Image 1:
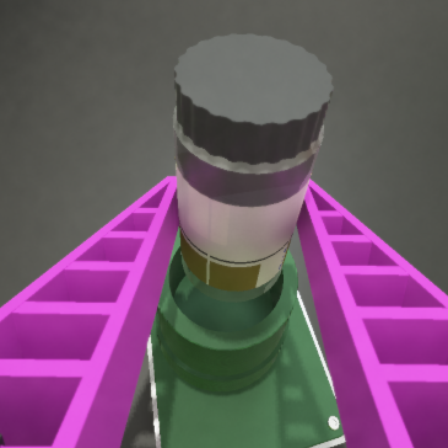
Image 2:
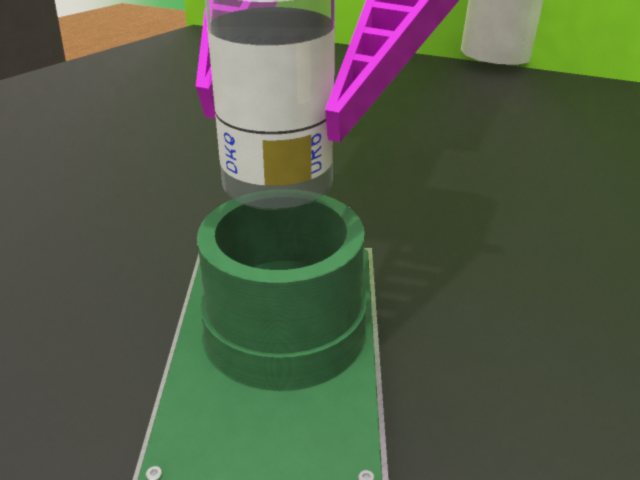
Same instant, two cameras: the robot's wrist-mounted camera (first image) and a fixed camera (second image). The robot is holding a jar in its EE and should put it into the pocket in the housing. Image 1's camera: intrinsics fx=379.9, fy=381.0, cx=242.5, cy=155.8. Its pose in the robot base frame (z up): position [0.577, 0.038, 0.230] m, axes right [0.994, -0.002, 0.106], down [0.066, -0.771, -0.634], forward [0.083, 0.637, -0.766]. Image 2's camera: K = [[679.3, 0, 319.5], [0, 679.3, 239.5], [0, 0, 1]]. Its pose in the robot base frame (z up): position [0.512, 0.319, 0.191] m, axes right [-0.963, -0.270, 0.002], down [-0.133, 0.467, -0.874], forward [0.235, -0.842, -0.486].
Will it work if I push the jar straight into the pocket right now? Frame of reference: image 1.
Yes. It's lined up and straight, so guide it straight in.
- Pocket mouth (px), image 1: [226, 272]
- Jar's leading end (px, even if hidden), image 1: [232, 255]
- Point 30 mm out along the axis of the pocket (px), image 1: [230, 234]
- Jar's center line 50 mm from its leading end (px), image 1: [242, 169]
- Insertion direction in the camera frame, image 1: [-0.08, 0.70, 0.71]
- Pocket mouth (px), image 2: [281, 230]
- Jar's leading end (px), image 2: [277, 184]
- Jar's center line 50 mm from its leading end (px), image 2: [272, 49]
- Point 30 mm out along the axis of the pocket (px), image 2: [278, 159]
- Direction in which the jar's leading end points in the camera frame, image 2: [0.00, 0.83, 0.56]
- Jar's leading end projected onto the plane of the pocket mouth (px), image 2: [279, 227]
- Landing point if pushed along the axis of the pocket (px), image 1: [229, 277]

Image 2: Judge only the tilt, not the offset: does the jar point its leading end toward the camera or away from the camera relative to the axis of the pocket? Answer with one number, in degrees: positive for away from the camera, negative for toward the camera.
0
